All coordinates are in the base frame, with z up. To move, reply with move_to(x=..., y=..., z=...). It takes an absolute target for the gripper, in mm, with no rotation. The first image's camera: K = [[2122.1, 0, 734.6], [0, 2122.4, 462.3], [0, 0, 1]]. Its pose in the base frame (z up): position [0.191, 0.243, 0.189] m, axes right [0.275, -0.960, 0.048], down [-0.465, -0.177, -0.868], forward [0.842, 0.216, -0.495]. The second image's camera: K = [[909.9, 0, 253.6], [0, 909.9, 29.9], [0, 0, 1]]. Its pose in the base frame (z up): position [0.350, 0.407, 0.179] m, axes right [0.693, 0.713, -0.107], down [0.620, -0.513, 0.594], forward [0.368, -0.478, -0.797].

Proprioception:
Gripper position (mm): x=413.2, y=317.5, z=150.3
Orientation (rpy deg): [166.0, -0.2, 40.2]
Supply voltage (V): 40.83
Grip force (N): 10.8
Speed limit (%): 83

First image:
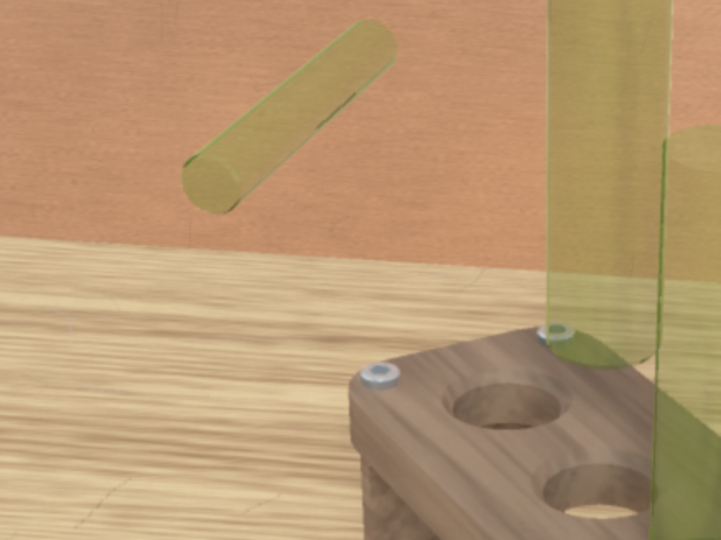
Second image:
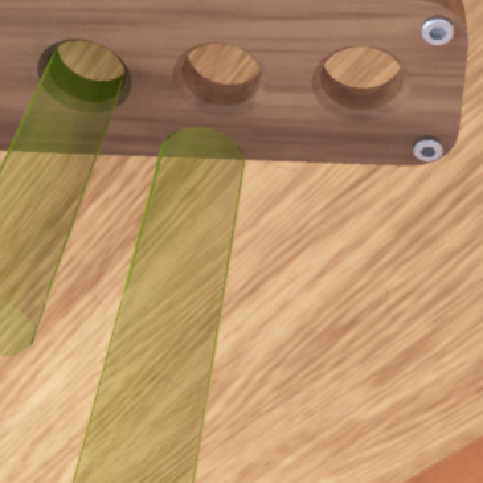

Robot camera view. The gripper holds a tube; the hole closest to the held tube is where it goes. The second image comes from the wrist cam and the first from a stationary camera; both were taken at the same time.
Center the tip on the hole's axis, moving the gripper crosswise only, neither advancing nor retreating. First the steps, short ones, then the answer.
Now at x=413.2, y=317.5, z=150.3
Move by x=0.2, y=0.1, z=0.0
x: 413.2 + 0.2 = 413.4
y: 317.5 + 0.1 = 317.6
z: 150.3 + 0.0 = 150.3
=> move_to(x=413.4, y=317.6, z=150.3)
